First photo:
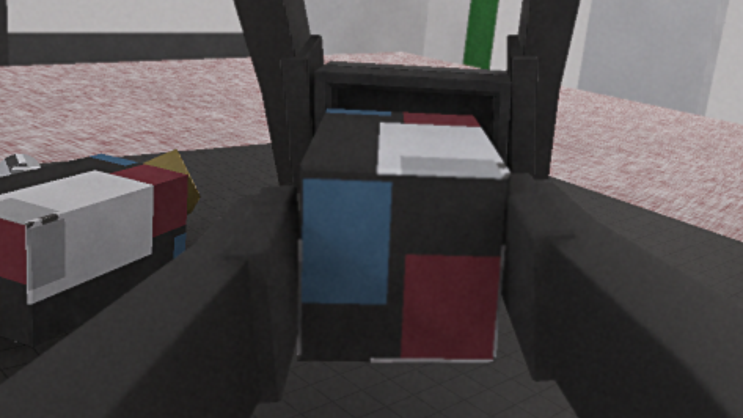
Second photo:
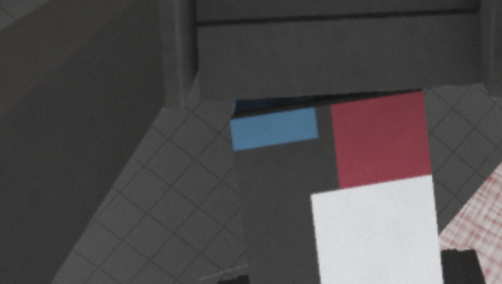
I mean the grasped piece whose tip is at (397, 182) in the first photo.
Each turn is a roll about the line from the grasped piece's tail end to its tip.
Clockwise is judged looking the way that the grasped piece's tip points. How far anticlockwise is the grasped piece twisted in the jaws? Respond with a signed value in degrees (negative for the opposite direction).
-5.4
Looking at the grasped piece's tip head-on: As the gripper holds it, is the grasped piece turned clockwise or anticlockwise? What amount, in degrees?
anticlockwise, 5.4 degrees
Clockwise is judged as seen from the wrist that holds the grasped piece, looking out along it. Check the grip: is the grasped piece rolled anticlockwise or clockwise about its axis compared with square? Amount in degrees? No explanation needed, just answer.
clockwise, 5.4 degrees
